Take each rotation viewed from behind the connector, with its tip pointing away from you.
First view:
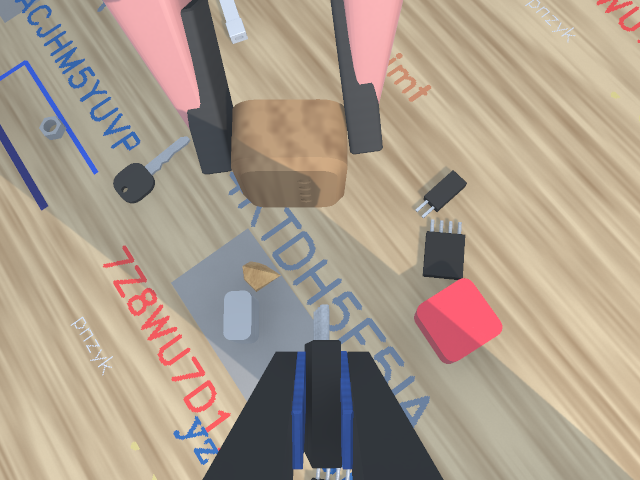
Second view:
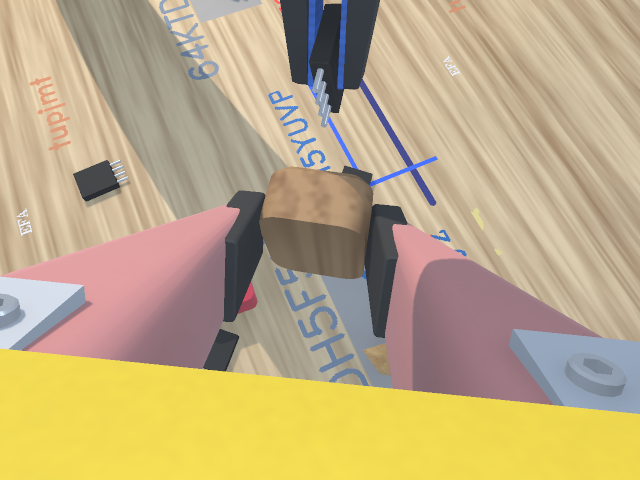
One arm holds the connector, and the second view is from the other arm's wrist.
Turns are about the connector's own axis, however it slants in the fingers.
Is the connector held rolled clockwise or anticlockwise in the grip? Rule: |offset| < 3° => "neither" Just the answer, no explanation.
Clockwise
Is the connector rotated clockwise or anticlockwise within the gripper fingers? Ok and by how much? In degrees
Clockwise, 6°
